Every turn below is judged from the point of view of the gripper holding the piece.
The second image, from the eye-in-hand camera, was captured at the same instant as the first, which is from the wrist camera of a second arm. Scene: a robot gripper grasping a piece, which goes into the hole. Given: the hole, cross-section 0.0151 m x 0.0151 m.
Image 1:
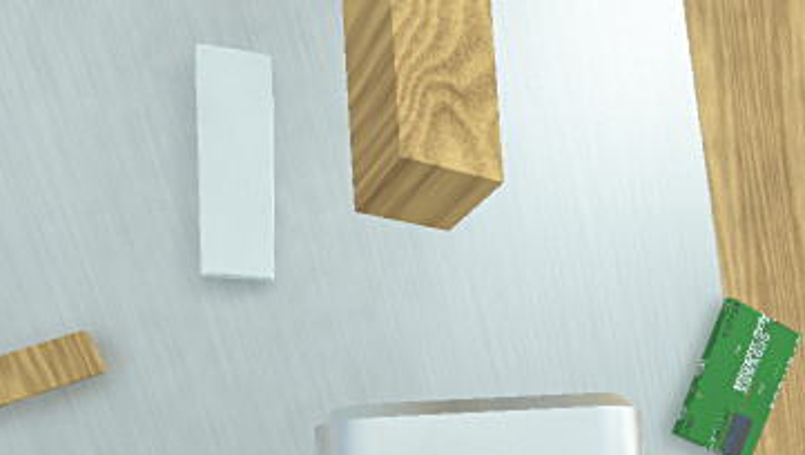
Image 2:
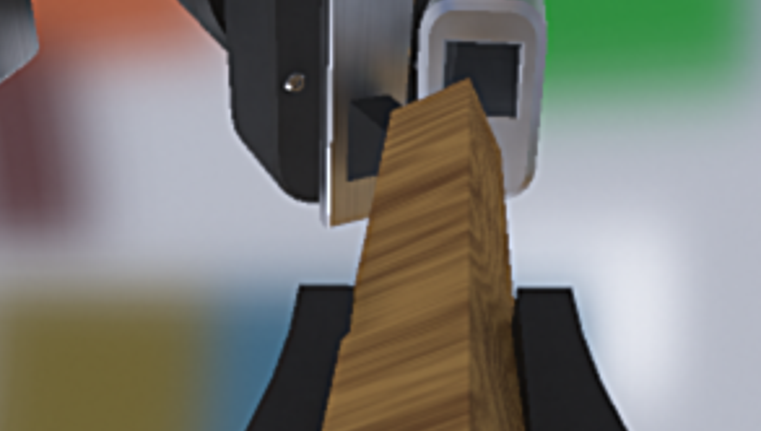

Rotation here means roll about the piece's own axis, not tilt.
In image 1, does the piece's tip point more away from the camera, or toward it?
toward
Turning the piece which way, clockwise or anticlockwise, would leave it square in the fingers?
clockwise
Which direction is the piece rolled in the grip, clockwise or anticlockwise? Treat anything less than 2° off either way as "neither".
anticlockwise
